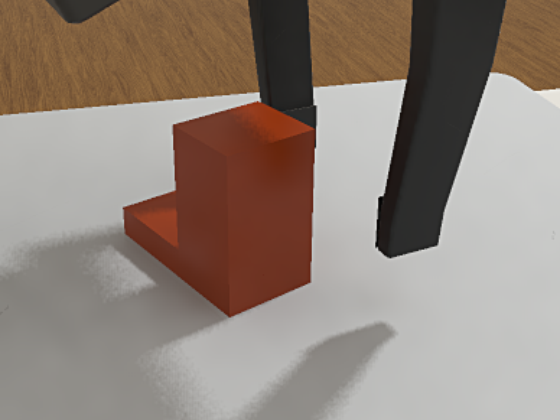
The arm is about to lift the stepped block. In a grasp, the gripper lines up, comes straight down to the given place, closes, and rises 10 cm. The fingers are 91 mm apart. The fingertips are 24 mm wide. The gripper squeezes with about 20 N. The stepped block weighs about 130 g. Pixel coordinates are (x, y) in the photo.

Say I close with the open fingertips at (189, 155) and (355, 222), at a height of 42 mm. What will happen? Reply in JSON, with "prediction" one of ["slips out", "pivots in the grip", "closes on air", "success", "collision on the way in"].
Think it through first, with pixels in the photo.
Way in: clear.
The fingers overlap it by 29 mm from their tips.
Width at the pads: 41 mm
Once gripped, the pads press on it about 5° from head-on.
Weight: about 130 g
Center of mass: (232, 211), 15 mm horizontally from the middle of where it's gripped
The pads can hold that.
Answer: {"prediction": "success"}
